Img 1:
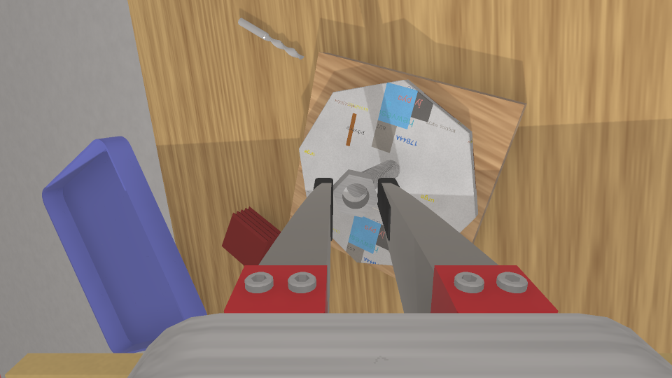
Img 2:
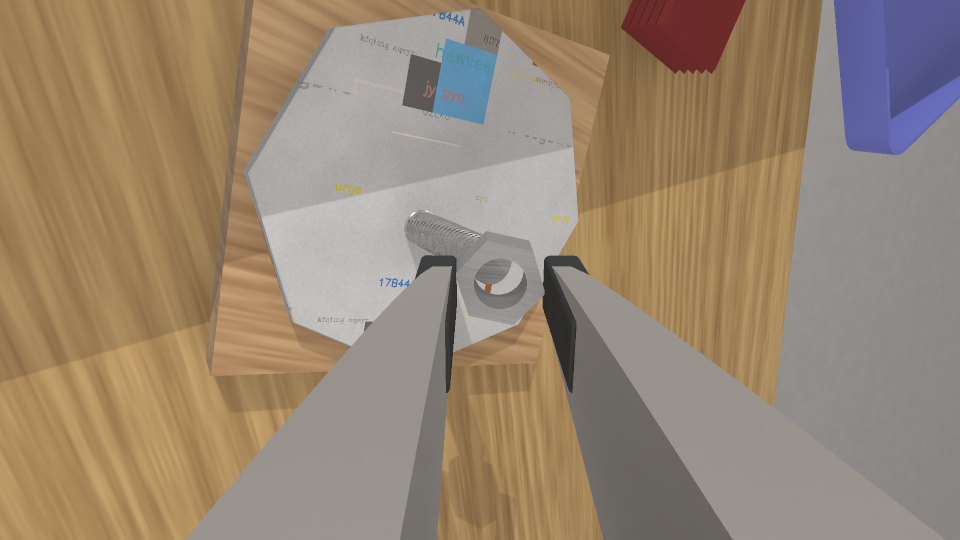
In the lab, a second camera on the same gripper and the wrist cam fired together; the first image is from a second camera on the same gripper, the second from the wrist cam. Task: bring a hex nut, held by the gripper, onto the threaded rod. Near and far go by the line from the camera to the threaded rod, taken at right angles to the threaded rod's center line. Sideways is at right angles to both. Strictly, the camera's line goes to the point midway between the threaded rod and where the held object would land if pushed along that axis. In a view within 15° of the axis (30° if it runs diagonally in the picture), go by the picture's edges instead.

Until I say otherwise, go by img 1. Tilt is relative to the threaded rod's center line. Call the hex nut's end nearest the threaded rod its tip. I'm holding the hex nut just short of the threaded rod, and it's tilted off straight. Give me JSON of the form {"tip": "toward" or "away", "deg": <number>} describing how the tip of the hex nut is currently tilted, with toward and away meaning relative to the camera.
{"tip": "away", "deg": 26}
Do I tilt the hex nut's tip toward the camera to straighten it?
Yes.
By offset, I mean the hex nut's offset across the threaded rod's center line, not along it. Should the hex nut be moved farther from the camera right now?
Yes
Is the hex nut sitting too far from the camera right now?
No
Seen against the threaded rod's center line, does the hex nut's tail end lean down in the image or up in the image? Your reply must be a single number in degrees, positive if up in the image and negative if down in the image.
-16
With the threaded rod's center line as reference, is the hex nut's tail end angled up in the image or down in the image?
down
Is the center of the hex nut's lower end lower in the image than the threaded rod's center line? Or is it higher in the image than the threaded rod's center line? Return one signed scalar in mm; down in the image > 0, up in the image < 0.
1
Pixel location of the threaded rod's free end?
[356, 186]
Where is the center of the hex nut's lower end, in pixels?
[354, 189]
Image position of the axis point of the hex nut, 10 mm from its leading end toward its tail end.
[355, 196]
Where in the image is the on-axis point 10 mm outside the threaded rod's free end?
[346, 191]
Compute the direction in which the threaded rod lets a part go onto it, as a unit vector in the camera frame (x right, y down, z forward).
[0.51, -0.23, 0.83]
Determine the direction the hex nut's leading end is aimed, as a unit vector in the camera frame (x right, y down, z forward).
[0.00, -0.29, 0.96]
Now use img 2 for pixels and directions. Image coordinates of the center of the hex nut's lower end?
[498, 271]
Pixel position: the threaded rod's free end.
[494, 264]
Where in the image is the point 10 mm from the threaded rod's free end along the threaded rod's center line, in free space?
[515, 275]
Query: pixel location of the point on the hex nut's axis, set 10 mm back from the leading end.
[500, 283]
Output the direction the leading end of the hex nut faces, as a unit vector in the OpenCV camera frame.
[-0.01, -0.30, 0.95]
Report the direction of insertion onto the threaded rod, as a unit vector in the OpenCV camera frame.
[-0.51, -0.28, 0.81]
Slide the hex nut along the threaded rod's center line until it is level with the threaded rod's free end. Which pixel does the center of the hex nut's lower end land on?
[487, 265]
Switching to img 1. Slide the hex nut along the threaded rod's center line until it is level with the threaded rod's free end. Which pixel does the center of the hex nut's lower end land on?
[359, 187]
